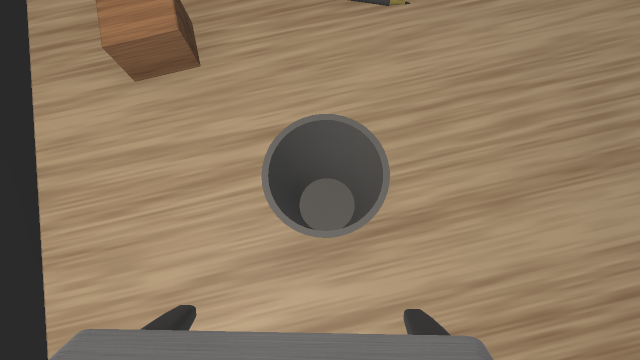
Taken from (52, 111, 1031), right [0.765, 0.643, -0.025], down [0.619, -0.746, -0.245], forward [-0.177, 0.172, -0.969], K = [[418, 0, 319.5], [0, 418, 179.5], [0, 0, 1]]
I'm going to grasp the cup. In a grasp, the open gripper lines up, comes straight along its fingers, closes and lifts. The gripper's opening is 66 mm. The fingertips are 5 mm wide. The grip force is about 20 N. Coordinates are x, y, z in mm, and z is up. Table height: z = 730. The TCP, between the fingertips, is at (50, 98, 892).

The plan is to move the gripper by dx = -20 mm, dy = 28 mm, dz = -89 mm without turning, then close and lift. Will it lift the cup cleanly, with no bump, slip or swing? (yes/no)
no

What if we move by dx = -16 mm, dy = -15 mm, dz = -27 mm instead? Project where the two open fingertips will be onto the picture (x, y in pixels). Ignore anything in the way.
(162, 310) and (335, 313)
